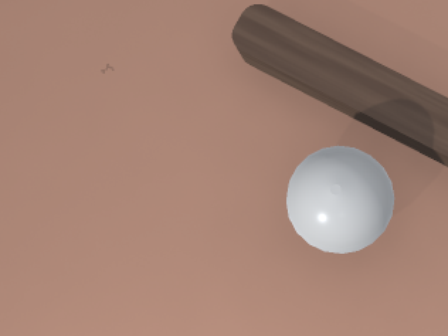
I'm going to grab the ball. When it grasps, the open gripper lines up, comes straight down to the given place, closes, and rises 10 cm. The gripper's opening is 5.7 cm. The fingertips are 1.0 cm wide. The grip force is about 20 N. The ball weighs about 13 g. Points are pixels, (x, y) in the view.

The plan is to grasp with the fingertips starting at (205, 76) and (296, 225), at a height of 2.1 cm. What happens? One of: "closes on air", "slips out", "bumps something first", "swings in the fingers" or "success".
bumps something first
